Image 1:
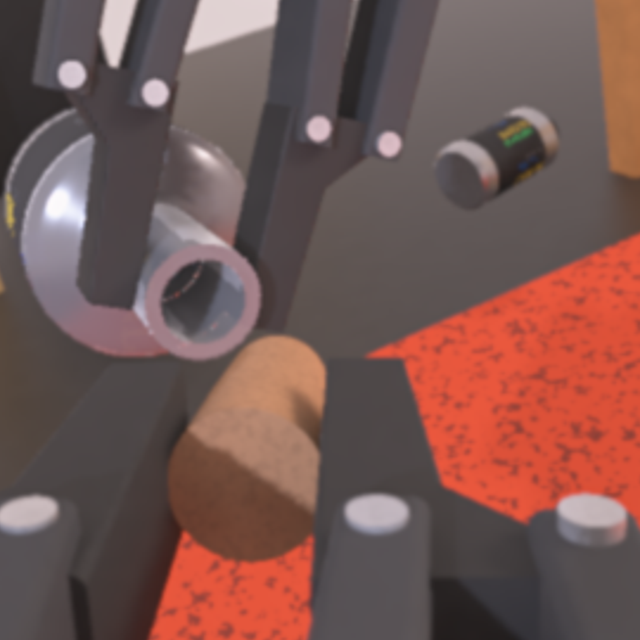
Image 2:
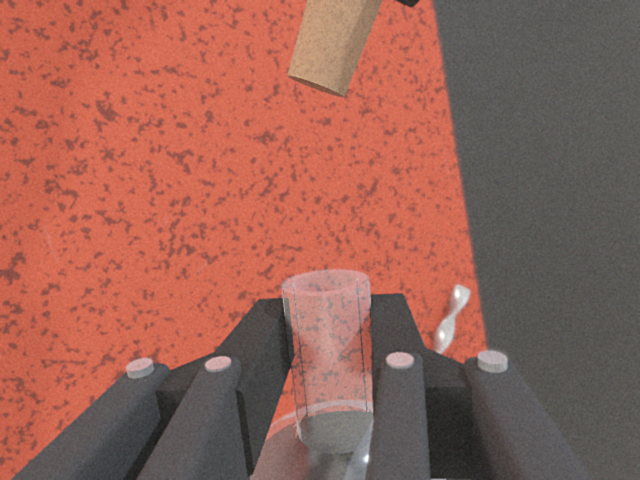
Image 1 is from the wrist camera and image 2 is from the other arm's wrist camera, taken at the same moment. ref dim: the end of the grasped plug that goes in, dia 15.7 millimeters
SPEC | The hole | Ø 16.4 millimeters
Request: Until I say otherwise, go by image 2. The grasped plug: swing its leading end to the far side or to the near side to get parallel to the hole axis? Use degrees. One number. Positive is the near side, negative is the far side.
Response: 3
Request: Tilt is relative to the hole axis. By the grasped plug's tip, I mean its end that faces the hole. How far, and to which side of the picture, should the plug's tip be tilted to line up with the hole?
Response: 25° to the right
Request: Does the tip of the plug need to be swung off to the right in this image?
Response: Yes.
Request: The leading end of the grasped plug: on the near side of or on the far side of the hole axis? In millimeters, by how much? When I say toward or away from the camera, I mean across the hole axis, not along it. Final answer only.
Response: 0.9 mm to the near side
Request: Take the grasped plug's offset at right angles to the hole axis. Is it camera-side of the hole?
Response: Yes.
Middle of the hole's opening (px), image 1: (203, 302)
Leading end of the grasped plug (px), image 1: (278, 384)
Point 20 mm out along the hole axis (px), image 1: (235, 334)
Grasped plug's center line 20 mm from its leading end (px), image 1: (264, 427)
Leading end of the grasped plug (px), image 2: (315, 86)
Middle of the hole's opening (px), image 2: (325, 281)
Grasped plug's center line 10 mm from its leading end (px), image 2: (330, 42)
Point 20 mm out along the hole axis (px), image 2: (317, 202)
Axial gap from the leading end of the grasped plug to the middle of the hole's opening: 46.8 mm
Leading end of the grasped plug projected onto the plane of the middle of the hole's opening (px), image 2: (333, 281)
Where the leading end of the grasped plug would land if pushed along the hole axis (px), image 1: (193, 297)
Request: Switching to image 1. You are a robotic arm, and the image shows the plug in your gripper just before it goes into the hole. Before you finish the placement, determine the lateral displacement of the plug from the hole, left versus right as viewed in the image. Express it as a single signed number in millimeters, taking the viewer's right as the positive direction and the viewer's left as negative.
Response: -1.9 mm
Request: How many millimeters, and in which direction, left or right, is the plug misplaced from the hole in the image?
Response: 1.9 mm, left
